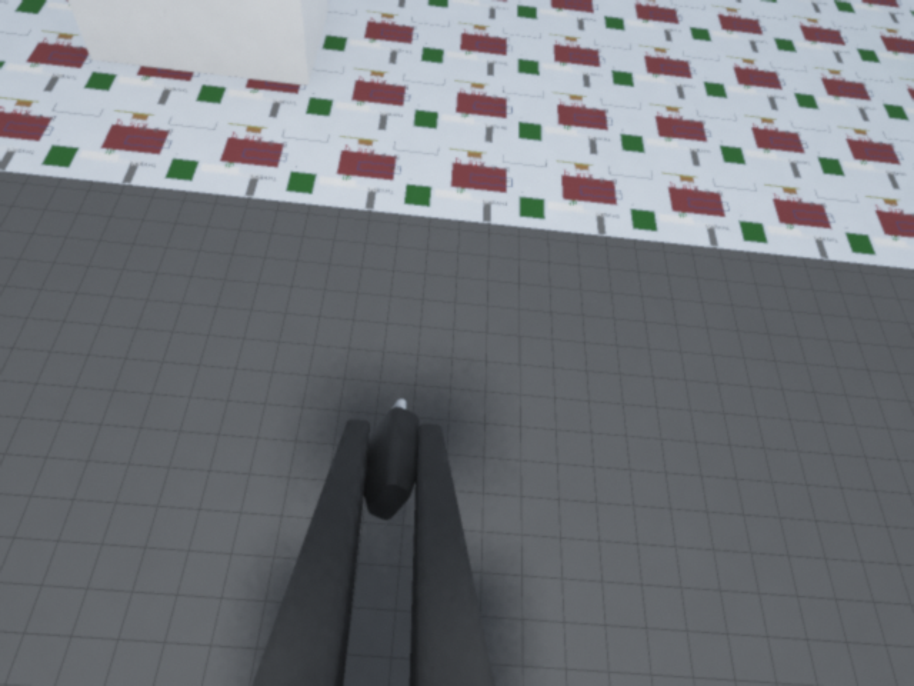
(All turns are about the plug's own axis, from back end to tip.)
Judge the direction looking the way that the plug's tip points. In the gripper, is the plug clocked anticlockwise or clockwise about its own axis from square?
Clockwise
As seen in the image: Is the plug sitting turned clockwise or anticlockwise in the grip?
Clockwise
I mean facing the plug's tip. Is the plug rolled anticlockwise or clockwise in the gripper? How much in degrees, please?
Anticlockwise, 29 degrees
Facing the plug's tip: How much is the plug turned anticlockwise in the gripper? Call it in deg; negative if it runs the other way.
29
